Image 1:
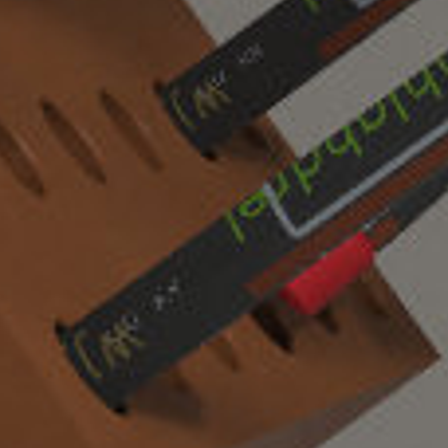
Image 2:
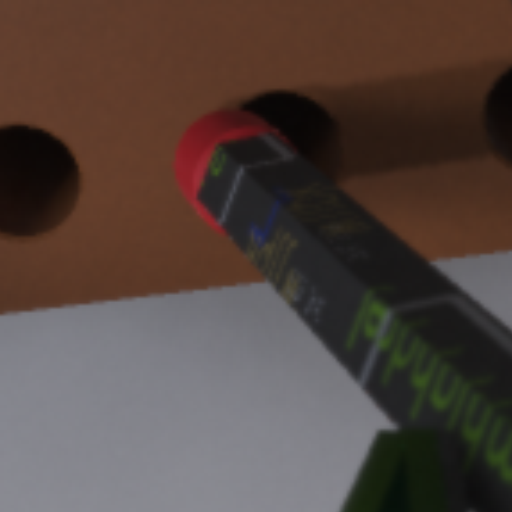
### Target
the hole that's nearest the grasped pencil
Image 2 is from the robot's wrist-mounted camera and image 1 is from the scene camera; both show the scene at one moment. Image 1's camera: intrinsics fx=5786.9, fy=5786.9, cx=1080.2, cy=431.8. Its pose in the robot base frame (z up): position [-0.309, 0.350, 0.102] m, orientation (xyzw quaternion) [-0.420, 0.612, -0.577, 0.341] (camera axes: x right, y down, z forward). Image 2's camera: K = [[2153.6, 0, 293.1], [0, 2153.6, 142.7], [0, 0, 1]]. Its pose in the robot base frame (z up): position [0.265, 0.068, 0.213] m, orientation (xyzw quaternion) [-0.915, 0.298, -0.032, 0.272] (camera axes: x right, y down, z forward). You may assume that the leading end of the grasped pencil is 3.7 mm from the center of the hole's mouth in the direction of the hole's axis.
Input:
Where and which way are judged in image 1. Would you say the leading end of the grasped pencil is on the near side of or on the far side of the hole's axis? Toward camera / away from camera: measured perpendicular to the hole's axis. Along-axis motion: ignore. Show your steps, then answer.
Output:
Image 1: leading end at [274, 288], hole at [262, 310]
Image 2: leading end at [226, 160], hole at [281, 150]
Let g be the gap along the axis, d the offset away from image 1's camera, and s the offset downward in image 1
s ≈ -1.2 mm
In image 1 it looks 2.5 mm out along the axis: 0.97 g + 0.23 d = 2.5
In image 2 it looks -5.0 mm across the axis (right is positive): 0.98 d + 0.22 s = -5.0
Solving: g = 3.7 mm, d = -4.8 mm
=> Near side
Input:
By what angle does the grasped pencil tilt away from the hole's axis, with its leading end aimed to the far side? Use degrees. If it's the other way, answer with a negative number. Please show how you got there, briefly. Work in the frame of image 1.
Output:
If it were straight, the grasped pencil would be seen about 77° from end-on
It's seen about 92° from end-on
Its tail end leans 92 - 77 = 15° to the far side, so its leading end points to the near side
=> -15
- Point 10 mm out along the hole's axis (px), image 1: [334, 258]
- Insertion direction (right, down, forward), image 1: [-0.81, 0.57, 0.13]
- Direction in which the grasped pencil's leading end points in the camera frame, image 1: [-0.74, 0.66, -0.12]
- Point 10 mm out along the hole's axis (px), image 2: [281, 187]
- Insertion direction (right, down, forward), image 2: [0.00, -0.32, 0.95]
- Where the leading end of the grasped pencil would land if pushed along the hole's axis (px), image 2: [227, 147]
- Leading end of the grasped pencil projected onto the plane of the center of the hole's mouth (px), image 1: [247, 307]
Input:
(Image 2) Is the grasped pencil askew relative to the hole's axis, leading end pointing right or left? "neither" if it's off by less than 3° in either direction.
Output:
Left
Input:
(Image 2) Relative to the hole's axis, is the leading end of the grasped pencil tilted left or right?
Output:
Left
